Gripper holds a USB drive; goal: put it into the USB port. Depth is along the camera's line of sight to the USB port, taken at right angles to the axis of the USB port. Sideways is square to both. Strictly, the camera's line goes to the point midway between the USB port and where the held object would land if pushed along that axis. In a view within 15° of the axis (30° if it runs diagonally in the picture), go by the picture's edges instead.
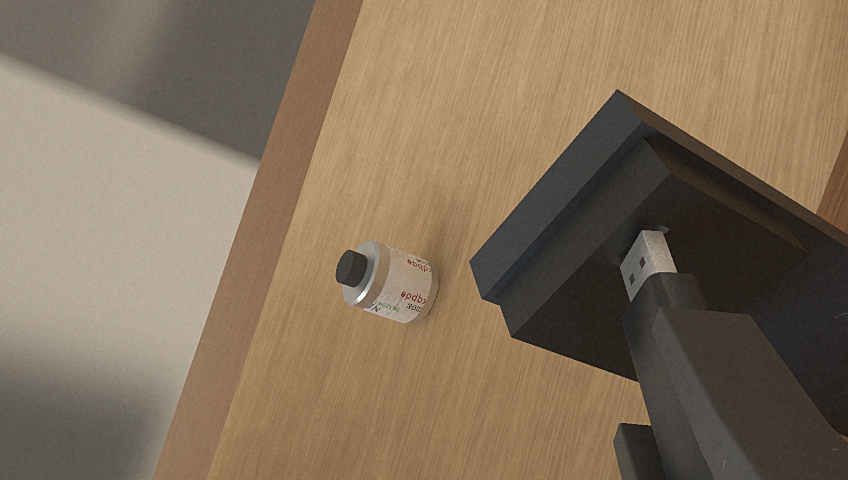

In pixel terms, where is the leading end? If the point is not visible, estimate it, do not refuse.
[640, 249]
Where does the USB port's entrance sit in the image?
[640, 246]
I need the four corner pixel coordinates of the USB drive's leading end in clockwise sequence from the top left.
[641, 229], [662, 230], [639, 268], [619, 266]
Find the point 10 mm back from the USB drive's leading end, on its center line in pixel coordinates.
[653, 289]
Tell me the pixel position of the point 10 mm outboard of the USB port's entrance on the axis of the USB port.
[660, 279]
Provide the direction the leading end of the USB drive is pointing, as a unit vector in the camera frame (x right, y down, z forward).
[-0.06, -0.76, 0.64]
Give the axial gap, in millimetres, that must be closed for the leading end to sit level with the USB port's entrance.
1.3 mm
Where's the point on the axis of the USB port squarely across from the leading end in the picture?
[642, 250]
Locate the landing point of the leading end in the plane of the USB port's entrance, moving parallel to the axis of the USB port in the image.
[637, 245]
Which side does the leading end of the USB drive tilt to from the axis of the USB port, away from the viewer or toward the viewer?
toward
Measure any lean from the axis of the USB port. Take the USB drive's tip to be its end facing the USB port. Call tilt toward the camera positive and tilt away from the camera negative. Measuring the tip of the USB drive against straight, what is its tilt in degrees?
+4°
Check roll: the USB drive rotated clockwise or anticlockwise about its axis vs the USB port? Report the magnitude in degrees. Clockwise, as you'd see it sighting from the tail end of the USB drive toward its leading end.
anticlockwise, 26°
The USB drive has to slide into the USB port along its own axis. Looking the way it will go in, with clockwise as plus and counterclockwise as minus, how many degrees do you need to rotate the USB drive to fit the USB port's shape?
+26°
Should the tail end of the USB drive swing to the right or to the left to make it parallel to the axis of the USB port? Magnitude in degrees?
right, 10°
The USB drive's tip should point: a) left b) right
a
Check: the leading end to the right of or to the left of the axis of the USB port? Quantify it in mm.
left, 0.3 mm
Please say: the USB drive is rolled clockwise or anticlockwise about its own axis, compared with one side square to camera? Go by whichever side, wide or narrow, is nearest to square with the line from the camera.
clockwise
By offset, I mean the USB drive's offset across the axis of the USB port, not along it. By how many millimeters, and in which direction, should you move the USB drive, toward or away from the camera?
0.6 mm away from the camera
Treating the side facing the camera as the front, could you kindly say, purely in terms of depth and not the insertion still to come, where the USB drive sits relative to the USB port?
In front of it
